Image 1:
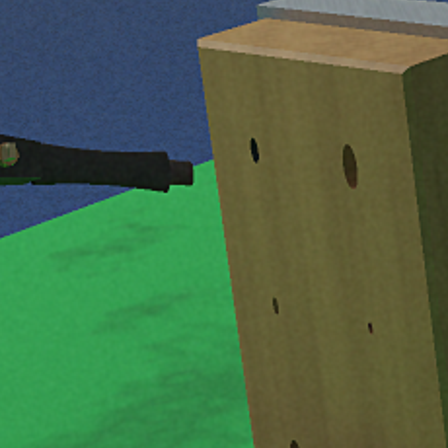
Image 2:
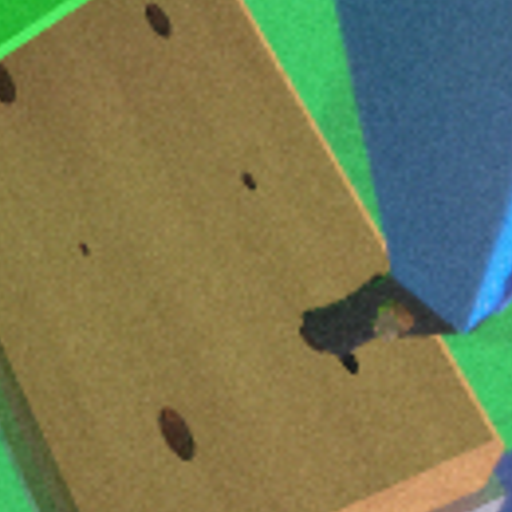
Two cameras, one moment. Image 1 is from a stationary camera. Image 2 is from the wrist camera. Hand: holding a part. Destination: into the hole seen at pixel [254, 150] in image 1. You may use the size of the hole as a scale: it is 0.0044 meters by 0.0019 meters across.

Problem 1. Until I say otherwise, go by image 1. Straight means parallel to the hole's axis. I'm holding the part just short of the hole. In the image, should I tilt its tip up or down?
Up

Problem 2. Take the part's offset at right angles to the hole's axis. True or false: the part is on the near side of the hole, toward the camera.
True

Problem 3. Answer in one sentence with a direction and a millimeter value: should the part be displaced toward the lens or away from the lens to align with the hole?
It should be displaced 9 mm away from the lens.
